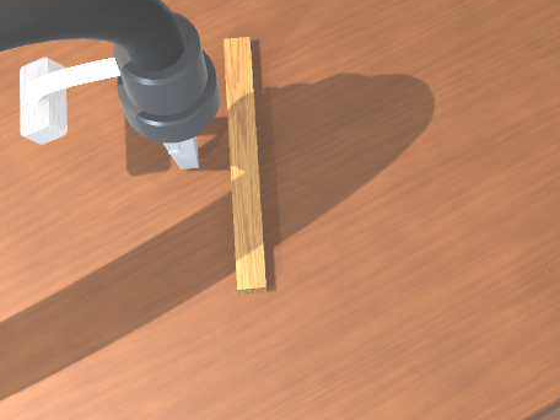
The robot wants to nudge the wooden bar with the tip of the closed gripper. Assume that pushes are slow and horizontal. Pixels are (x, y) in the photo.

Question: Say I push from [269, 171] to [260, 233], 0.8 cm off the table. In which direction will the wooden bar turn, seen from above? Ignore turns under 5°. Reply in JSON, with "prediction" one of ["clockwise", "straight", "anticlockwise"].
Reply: {"prediction": "straight"}
